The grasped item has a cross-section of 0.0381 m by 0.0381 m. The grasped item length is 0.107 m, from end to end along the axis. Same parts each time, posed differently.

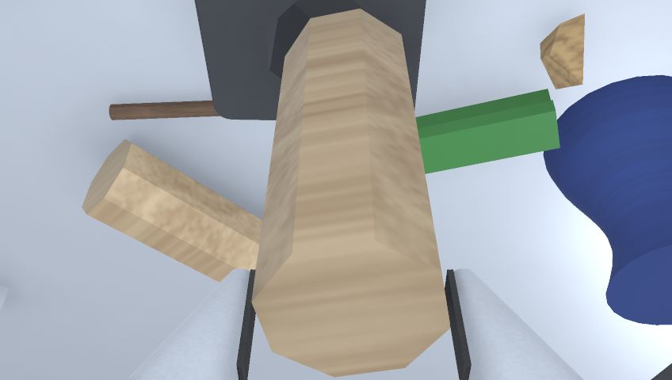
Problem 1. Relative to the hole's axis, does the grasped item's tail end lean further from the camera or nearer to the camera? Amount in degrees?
10 deg nearer
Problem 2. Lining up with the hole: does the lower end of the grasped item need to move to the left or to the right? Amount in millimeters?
6.9 mm left
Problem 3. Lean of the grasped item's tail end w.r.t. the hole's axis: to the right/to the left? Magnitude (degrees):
1 deg right
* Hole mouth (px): (327, 51)
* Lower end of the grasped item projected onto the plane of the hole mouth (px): (347, 59)
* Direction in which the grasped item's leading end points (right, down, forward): [0.00, -0.61, 0.79]

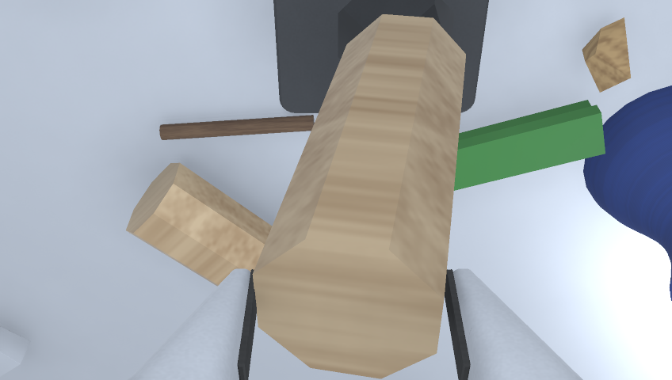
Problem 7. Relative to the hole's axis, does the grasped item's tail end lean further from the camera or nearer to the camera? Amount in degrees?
2 deg nearer
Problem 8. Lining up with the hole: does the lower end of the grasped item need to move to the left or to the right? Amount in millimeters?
1.2 mm left
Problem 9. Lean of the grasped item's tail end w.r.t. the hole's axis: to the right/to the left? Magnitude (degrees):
10 deg left
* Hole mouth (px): (395, 35)
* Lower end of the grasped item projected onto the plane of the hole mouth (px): (400, 46)
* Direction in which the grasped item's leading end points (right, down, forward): [0.19, -0.60, 0.78]

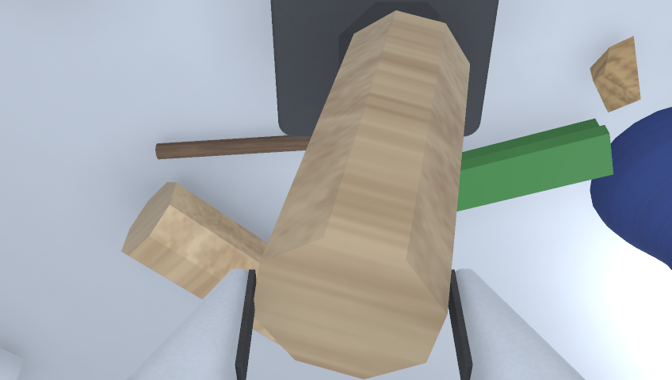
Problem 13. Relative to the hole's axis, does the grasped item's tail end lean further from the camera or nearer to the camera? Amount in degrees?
2 deg nearer
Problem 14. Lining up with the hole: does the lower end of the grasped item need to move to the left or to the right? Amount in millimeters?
1.9 mm left
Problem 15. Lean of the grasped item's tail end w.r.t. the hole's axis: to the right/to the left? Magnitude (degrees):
11 deg left
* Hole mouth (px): (397, 58)
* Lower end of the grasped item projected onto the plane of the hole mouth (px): (404, 61)
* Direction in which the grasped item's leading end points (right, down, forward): [0.19, -0.60, 0.78]

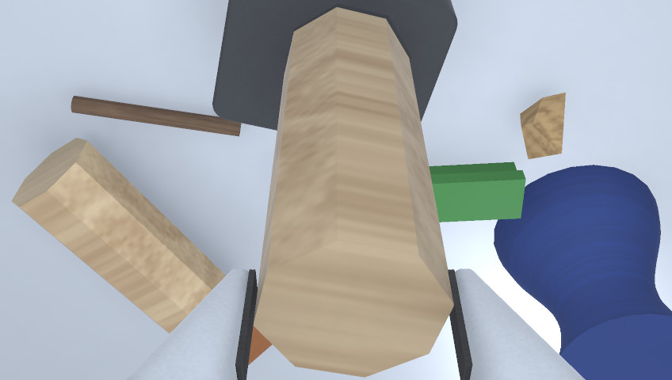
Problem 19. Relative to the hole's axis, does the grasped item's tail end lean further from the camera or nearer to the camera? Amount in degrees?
0 deg
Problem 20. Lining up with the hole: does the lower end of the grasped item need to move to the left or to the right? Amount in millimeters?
0.4 mm right
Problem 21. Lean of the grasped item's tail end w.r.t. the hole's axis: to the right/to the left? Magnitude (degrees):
0 deg
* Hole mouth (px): (347, 64)
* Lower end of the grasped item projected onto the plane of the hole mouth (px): (346, 64)
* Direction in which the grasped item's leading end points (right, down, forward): [0.00, -0.61, 0.79]

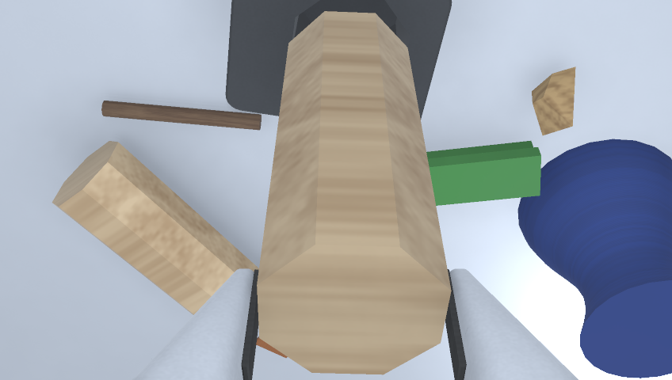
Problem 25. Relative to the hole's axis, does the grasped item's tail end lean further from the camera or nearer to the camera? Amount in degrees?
1 deg further
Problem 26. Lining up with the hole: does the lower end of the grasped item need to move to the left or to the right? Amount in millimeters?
0.4 mm right
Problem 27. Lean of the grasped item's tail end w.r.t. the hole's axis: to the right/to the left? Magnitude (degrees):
2 deg right
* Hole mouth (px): (349, 48)
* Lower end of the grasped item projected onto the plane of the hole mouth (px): (347, 49)
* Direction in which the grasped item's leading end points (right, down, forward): [0.00, -0.61, 0.79]

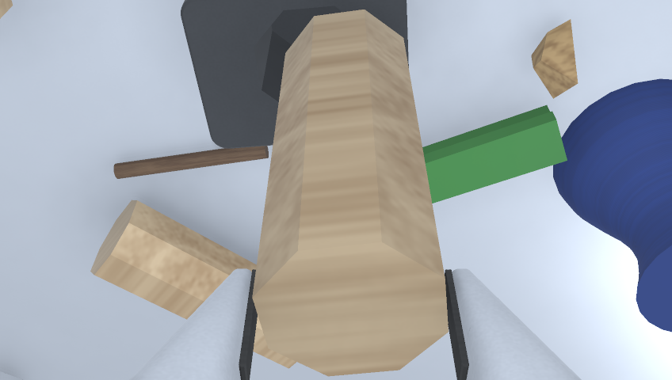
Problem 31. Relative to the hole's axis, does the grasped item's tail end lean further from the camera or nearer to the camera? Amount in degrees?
0 deg
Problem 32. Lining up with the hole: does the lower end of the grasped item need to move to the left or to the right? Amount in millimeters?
10.4 mm left
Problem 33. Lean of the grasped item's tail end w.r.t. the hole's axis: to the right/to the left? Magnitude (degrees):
0 deg
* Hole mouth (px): (315, 64)
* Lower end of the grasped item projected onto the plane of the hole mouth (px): (347, 61)
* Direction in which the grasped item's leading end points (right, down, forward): [0.00, -0.61, 0.79]

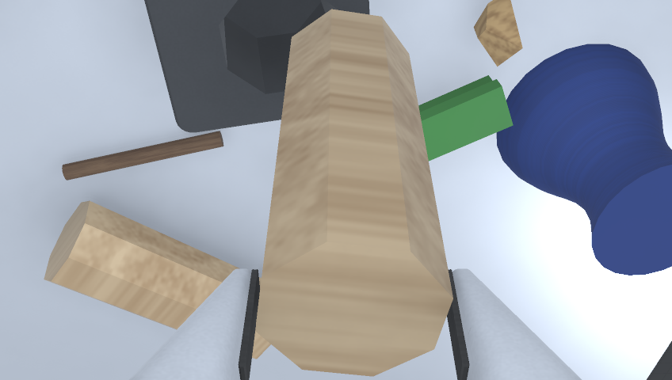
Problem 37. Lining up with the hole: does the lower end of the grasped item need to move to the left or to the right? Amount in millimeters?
18.2 mm left
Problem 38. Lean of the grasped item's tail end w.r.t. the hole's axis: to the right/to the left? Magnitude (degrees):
9 deg left
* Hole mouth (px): (281, 39)
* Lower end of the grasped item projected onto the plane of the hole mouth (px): (339, 47)
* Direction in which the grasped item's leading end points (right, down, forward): [0.00, -0.61, 0.79]

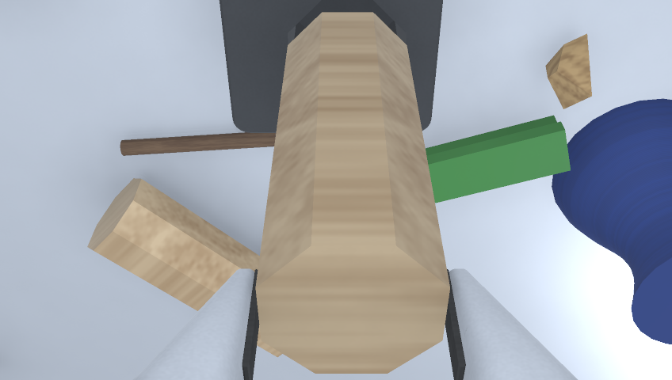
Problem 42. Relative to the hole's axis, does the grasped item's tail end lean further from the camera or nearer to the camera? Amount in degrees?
0 deg
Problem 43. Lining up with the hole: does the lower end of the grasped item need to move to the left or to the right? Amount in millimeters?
0.0 mm
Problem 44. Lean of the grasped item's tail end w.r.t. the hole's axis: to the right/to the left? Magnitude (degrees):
0 deg
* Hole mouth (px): (346, 55)
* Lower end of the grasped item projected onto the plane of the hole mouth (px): (346, 55)
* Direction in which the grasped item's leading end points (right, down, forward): [0.00, -0.61, 0.79]
